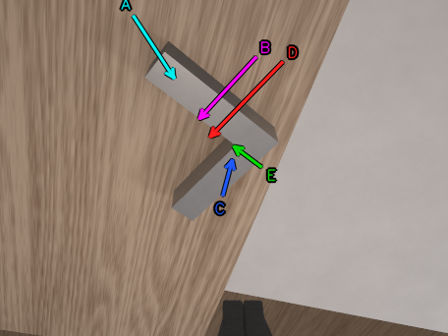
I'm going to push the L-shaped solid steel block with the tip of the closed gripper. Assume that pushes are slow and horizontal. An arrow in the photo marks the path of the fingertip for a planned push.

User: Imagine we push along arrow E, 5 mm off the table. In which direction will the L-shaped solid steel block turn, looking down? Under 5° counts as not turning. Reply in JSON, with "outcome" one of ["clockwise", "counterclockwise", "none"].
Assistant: {"outcome": "none"}
